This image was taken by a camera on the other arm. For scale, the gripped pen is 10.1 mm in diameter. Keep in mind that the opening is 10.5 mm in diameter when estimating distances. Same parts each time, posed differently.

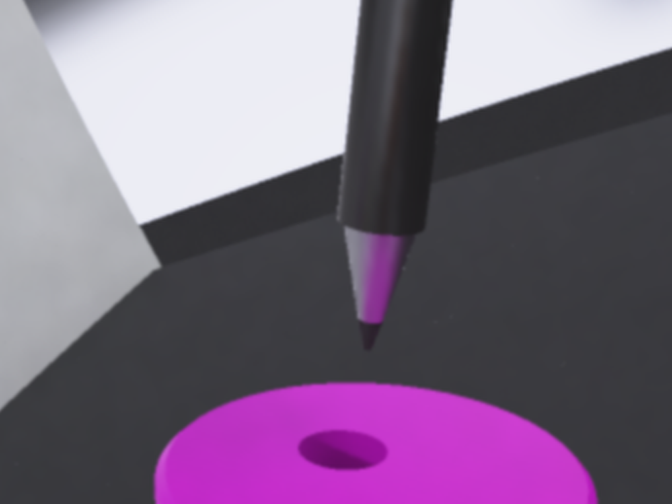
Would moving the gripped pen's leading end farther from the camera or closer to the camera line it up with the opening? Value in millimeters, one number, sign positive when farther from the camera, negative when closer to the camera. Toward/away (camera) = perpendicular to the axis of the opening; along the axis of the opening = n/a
-6.5

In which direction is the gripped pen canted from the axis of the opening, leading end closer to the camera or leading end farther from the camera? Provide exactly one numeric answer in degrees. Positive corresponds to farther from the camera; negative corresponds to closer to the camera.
2
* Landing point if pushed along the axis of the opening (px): (362, 426)

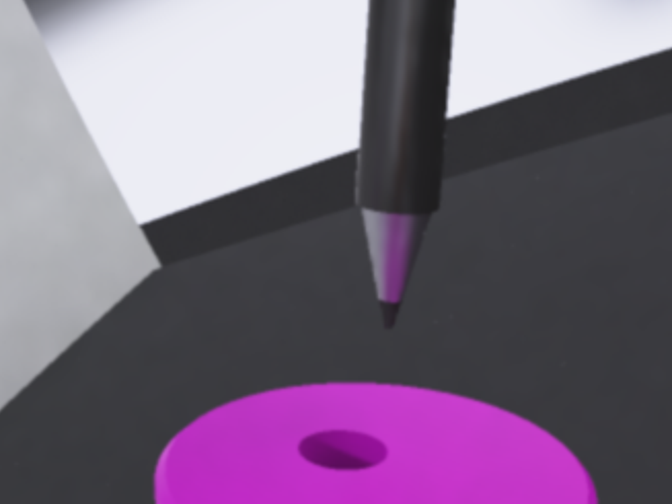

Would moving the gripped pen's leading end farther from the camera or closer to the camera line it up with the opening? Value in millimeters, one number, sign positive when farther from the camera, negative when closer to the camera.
-12.0

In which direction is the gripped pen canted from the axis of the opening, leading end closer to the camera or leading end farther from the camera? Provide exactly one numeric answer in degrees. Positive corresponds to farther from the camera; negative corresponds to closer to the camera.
0
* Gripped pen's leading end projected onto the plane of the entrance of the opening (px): (382, 409)

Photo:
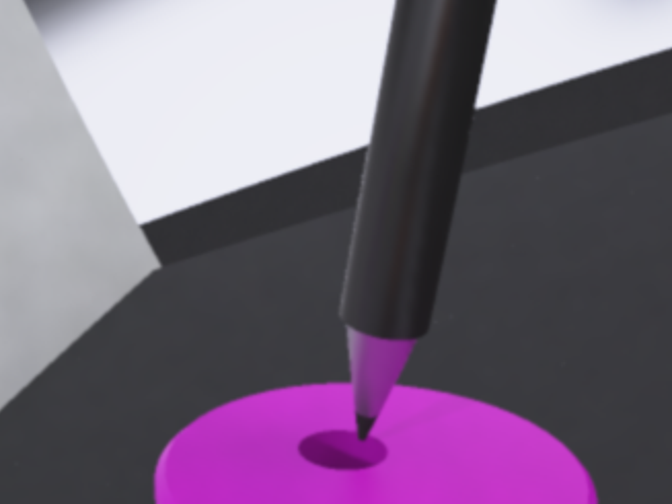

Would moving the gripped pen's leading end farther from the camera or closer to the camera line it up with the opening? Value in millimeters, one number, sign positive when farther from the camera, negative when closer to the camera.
-1.3

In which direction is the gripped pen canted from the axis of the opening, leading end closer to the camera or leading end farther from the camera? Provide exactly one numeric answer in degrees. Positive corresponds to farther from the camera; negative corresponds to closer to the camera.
6
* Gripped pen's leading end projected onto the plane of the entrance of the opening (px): (361, 445)

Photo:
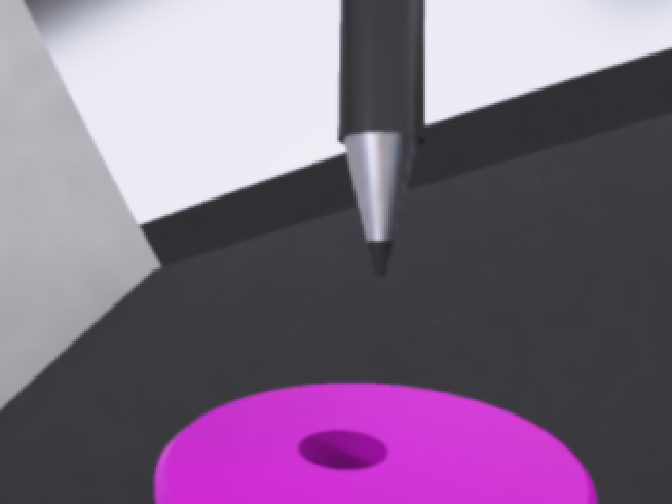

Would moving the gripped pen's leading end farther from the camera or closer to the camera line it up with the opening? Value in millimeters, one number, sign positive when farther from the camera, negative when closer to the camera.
-3.1

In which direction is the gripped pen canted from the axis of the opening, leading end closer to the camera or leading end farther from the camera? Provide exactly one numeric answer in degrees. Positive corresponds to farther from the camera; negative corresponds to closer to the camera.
-22
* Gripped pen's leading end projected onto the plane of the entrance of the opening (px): (369, 439)

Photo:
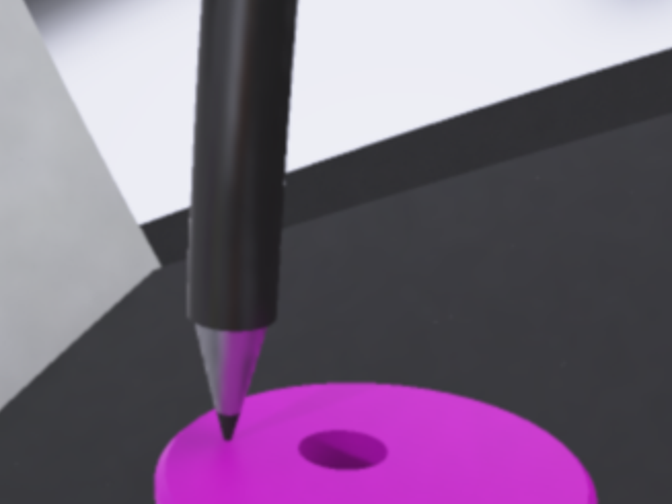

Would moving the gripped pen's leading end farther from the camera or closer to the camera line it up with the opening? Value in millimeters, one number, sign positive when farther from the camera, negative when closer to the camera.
-1.4

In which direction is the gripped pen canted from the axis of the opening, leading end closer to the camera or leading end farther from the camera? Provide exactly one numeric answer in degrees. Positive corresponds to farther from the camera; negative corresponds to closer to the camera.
2
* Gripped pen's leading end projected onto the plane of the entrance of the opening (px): (227, 440)

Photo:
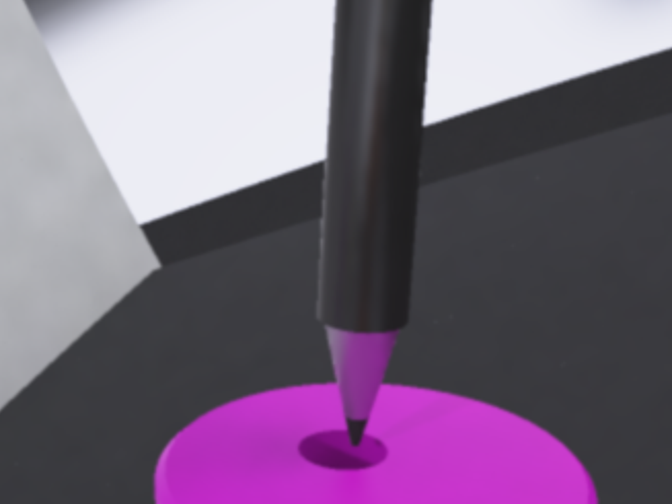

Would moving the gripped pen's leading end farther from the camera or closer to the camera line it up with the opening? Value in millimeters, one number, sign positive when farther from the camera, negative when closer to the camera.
0.3

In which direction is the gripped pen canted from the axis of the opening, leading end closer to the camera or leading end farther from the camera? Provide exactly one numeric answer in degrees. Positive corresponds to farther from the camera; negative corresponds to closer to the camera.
0
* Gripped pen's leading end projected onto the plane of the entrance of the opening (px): (354, 451)

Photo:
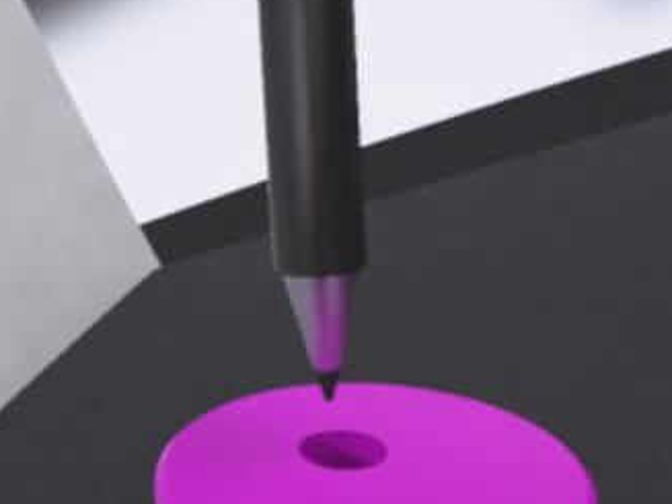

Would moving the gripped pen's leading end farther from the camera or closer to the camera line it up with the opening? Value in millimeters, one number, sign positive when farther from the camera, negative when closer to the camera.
0.8

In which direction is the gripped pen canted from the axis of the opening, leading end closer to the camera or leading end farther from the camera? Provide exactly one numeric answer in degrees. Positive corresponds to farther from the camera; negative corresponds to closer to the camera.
-2
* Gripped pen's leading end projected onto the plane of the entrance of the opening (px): (326, 451)

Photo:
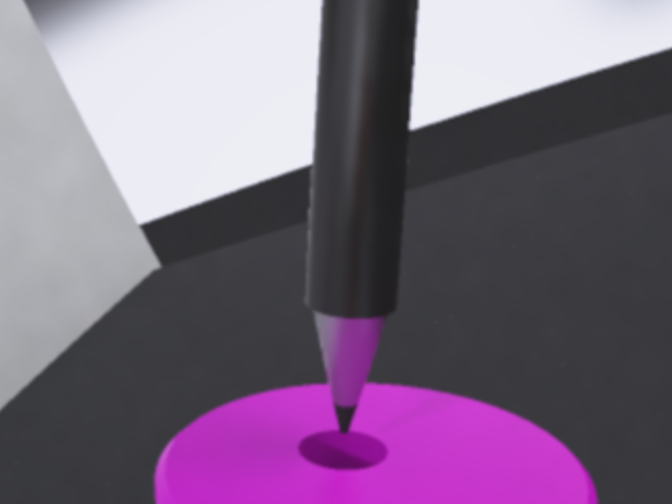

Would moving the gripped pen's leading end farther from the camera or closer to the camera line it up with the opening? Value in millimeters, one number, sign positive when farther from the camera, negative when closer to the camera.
0.0

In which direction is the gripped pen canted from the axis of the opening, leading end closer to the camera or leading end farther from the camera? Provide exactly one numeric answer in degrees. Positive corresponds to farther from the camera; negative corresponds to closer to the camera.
0
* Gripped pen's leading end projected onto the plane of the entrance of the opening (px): (343, 449)
